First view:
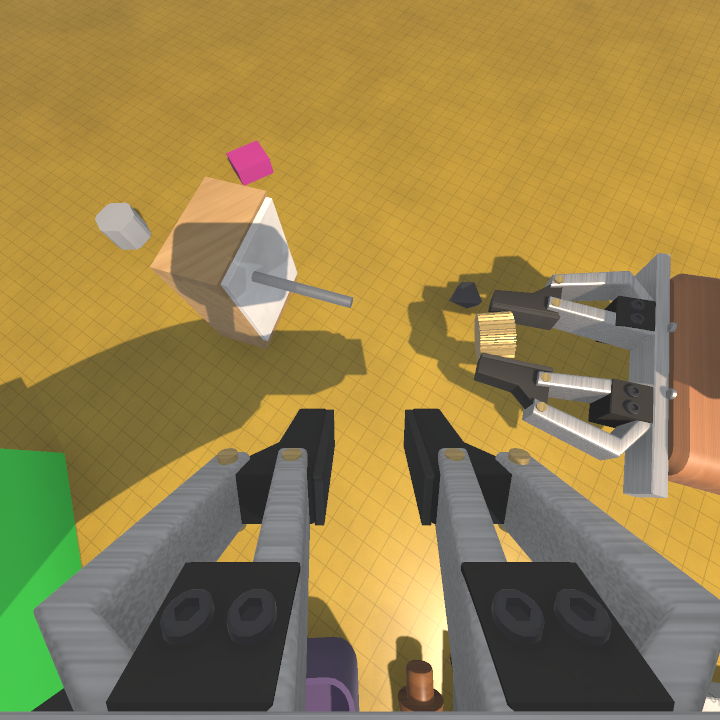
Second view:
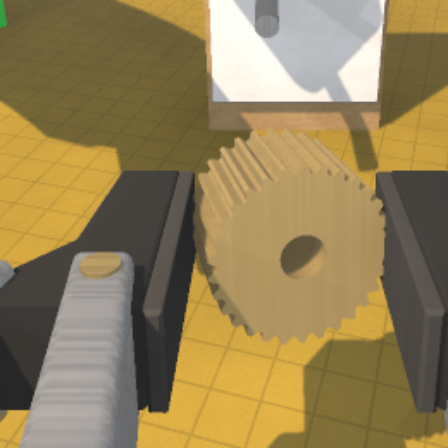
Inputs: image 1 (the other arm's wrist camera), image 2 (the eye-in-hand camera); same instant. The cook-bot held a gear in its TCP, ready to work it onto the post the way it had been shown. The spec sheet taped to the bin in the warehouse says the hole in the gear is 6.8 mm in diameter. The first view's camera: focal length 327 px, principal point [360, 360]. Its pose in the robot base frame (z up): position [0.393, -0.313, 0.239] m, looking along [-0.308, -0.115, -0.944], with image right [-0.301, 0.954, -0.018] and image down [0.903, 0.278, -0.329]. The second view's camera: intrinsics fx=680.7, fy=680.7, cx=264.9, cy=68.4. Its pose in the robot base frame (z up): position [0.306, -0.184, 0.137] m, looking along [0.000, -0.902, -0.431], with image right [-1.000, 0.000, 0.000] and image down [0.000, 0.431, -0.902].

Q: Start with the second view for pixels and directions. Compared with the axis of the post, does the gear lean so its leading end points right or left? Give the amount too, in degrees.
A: Left, 15 deg
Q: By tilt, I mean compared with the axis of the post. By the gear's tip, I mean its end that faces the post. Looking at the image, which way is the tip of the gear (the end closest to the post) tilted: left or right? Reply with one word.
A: left
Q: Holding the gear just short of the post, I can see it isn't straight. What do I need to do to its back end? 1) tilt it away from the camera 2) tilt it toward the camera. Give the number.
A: 1
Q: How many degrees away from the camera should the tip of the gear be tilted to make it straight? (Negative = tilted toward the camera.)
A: -12°
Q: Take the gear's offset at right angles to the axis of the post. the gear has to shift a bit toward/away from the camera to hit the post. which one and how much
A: toward, 1.9 mm
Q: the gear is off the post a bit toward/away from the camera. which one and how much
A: away, 1.9 mm
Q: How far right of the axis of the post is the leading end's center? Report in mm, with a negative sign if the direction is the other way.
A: 0.4
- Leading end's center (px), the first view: [477, 337]
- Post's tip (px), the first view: [351, 302]
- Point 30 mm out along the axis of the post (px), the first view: [401, 316]
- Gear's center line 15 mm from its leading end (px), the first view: [505, 336]
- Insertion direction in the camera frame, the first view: [-0.95, -0.28, 0.12]
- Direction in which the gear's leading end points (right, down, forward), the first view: [-0.97, 0.04, 0.23]
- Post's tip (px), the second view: [266, 26]
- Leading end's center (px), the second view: [270, 206]
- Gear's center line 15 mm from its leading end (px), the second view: [298, 249]
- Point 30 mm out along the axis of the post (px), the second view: [267, 77]
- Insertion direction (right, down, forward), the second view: [0.00, -0.43, 0.90]
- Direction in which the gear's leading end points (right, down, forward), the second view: [-0.26, -0.22, 0.94]
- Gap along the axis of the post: 74.1 mm
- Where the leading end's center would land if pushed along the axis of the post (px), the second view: [268, 33]
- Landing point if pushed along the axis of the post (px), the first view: [351, 303]
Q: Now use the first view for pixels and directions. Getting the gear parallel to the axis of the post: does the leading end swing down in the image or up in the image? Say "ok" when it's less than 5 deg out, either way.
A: Up
